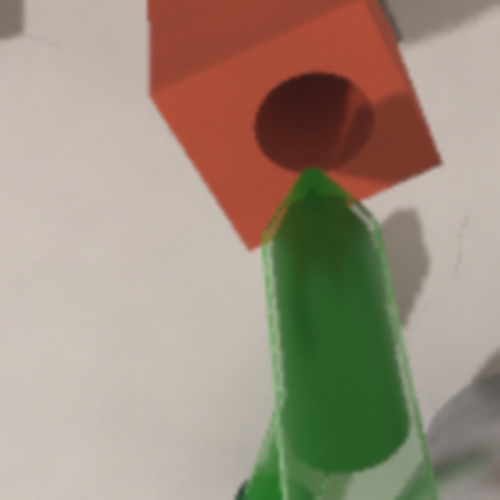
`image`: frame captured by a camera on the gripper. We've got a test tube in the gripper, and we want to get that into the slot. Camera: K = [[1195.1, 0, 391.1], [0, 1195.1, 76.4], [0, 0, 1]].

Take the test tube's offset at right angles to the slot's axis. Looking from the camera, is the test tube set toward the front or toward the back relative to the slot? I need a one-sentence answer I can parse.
It is set toward the back.
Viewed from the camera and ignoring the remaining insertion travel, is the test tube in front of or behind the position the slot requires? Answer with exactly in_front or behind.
behind
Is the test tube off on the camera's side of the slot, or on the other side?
the other side
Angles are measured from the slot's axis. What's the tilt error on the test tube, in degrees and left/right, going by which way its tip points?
2° right
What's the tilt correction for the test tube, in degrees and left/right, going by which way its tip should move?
2° left
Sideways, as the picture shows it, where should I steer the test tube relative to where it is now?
Further right
